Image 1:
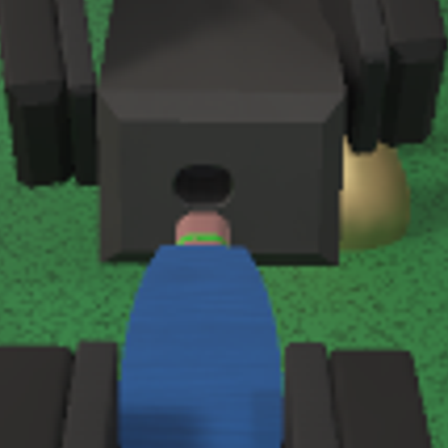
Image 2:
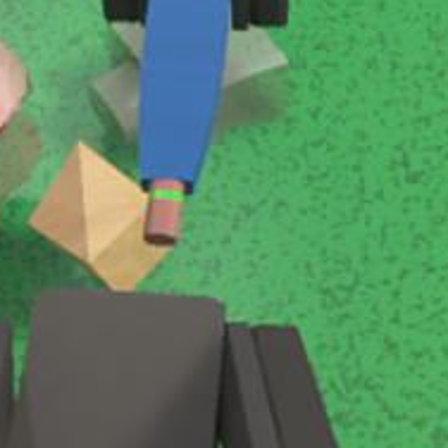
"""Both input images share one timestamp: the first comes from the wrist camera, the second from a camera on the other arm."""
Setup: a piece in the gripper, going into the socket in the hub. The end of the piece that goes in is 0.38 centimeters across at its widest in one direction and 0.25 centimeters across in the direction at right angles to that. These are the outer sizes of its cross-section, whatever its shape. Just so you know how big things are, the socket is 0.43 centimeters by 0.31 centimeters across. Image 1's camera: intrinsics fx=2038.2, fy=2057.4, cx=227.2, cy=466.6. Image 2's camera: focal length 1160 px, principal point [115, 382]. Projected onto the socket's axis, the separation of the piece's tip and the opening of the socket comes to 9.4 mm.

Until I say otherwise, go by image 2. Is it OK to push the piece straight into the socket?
Yes. It's lined up and straight, so push it straight in.
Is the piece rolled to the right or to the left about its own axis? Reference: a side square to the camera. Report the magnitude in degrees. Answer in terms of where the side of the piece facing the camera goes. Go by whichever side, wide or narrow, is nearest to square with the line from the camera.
Can't tell exactly from this view: somewhere between 24° left and 8° right. A closer look or another angle would help.
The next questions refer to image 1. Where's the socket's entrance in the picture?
[203, 186]
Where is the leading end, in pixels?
[202, 229]
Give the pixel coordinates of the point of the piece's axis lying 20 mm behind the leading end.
[201, 340]
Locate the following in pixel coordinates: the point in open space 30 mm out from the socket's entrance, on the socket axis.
[201, 343]
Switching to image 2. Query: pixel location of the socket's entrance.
[149, 317]
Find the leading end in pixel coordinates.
[159, 240]
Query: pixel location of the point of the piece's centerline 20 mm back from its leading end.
[179, 92]
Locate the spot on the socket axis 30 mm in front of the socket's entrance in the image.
[179, 88]
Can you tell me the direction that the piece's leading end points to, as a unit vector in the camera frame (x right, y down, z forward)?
[-0.13, 0.89, -0.43]
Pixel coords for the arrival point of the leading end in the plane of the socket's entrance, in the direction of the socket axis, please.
[149, 317]
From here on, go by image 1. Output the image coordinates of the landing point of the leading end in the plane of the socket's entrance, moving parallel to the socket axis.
[203, 186]
